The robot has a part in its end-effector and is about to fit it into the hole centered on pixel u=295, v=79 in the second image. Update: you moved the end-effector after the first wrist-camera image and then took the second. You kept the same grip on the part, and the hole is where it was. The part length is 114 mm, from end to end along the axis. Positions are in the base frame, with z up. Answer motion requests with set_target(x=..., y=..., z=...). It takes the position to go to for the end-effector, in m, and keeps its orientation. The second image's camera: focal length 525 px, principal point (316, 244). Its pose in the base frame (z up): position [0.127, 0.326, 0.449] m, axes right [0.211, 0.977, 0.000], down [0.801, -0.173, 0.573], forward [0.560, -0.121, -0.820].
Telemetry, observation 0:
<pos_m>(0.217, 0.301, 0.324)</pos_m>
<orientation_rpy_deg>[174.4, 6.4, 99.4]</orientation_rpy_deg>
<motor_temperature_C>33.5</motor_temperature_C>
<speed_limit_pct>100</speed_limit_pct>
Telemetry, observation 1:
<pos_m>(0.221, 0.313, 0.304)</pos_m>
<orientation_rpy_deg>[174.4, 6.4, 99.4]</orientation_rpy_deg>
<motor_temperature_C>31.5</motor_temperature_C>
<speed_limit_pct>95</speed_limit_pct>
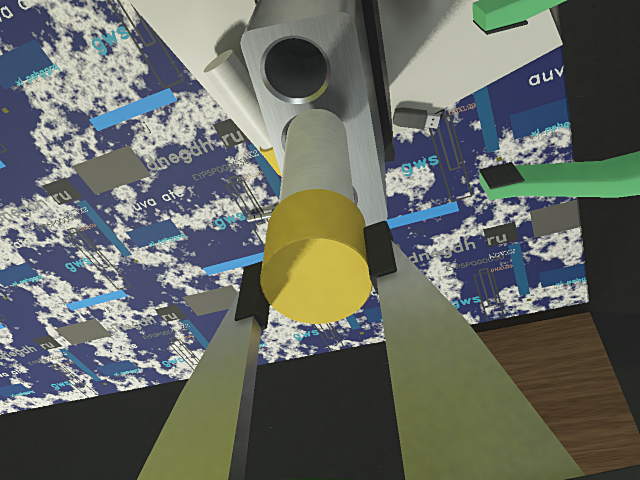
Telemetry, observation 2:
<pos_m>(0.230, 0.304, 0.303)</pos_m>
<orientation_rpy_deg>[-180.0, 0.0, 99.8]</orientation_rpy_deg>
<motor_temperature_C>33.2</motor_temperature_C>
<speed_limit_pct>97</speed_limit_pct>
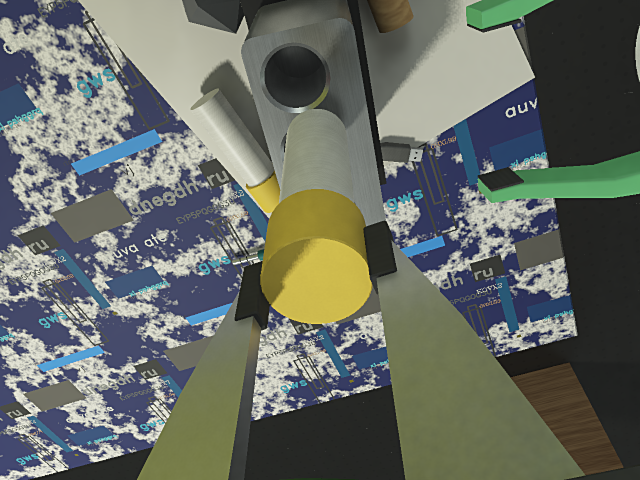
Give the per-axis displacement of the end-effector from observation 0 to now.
(0.013, 0.003, -0.021)

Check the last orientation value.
[-180.0, 0.0, 99.8]
